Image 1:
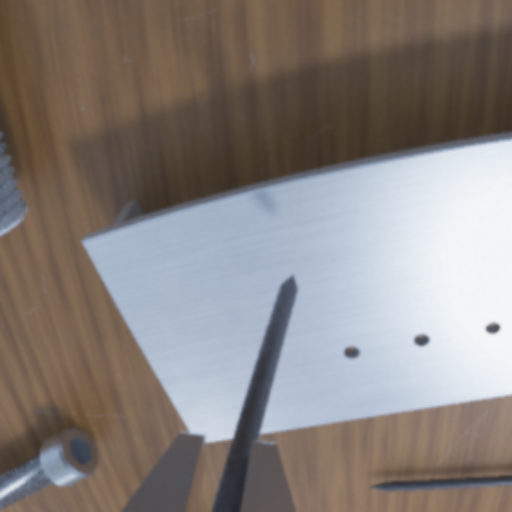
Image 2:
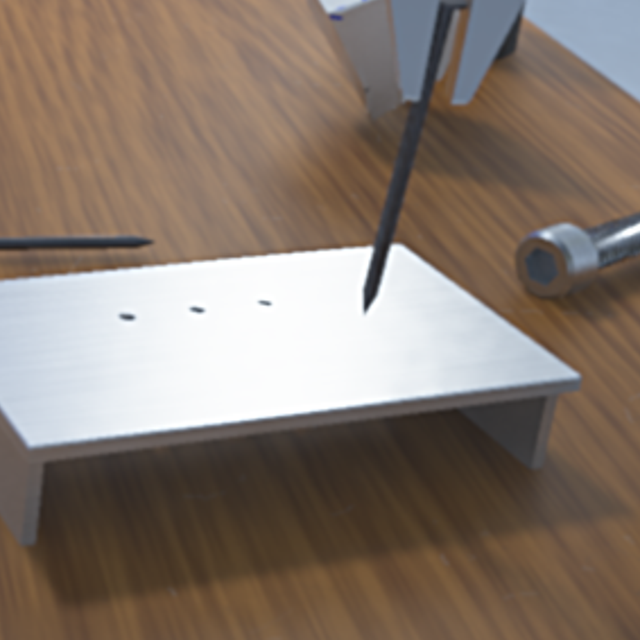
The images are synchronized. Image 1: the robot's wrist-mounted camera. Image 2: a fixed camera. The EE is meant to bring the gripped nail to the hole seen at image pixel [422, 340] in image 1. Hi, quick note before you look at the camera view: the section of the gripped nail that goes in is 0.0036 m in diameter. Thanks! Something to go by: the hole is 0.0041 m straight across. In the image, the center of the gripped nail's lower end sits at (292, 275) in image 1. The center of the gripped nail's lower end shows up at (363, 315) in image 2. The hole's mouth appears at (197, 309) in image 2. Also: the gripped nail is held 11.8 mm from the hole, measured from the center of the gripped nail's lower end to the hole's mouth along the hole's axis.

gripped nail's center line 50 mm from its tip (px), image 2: (422, 95)

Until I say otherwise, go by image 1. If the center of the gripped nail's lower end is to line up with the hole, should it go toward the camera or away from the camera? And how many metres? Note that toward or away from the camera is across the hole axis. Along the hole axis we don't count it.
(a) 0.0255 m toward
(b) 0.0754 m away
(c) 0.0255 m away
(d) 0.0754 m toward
c
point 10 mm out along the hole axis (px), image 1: (424, 368)
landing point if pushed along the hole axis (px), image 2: (355, 366)
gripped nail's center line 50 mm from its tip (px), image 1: (240, 456)

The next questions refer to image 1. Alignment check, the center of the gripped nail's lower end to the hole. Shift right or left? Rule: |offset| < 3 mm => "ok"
right

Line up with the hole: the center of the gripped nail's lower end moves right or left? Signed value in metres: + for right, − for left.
0.0279
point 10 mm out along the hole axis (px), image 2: (202, 268)

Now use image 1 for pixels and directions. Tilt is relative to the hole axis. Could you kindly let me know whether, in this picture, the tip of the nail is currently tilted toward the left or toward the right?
The tip is tilted toward the right.

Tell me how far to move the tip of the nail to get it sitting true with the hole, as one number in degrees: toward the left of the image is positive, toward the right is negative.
3°
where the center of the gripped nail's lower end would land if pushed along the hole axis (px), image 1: (298, 245)

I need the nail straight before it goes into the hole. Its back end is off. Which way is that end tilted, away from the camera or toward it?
Toward the camera.

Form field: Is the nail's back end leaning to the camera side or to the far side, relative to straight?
The back end leans 4° to the camera side.
